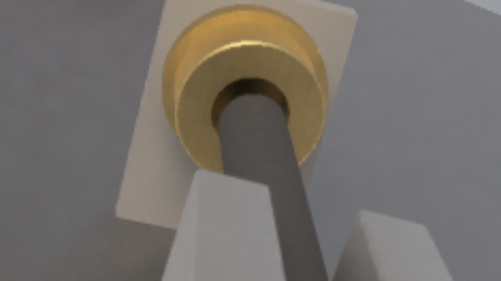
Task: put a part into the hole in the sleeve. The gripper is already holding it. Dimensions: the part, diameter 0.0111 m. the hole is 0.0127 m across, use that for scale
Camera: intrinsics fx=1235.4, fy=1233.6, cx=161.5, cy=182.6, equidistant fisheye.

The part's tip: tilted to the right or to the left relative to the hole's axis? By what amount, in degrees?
0 degrees
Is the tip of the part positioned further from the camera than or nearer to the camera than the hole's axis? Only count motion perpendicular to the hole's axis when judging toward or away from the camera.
further
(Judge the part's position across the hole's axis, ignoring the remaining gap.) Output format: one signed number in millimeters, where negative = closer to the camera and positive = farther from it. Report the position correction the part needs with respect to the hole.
-2
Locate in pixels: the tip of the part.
(252, 126)
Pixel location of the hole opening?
(250, 114)
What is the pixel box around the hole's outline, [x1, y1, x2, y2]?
[211, 77, 289, 150]
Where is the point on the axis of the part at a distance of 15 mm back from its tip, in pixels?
(259, 161)
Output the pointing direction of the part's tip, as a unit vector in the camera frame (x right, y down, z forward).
[0.00, -0.39, 0.92]
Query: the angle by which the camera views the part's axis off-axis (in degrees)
21 degrees
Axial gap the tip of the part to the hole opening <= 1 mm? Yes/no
yes
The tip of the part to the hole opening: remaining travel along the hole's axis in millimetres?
0 mm
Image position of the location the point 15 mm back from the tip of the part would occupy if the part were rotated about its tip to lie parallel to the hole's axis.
(259, 161)
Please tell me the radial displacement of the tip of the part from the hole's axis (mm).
2 mm
